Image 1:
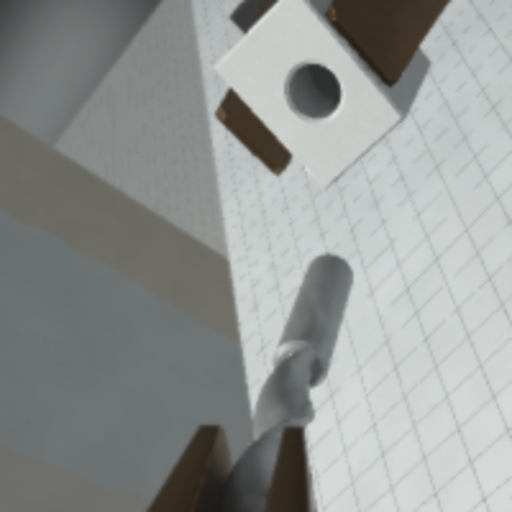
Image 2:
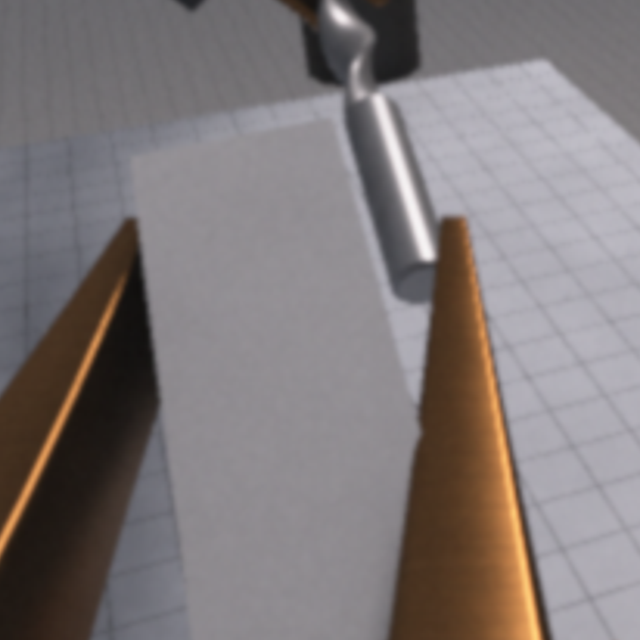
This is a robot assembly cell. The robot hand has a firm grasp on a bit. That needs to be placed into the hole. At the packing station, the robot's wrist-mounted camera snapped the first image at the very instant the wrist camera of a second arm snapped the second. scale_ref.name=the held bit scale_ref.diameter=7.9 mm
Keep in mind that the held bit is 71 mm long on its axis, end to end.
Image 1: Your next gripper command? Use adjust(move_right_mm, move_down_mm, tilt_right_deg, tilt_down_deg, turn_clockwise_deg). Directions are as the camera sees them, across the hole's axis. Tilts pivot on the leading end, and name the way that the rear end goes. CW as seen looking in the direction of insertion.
adjust(-1.1, -28.4, -2, -3, 0)
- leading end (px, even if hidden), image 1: (330, 274)
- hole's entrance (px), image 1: (314, 92)
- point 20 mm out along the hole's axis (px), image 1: (287, 121)
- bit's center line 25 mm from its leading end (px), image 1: (307, 344)
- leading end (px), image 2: (425, 286)
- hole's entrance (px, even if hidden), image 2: (248, 223)
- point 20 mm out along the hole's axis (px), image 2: (221, 87)
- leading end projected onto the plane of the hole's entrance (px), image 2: (432, 311)
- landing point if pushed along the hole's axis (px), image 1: (334, 266)

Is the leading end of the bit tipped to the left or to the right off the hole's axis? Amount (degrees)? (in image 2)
0 degrees
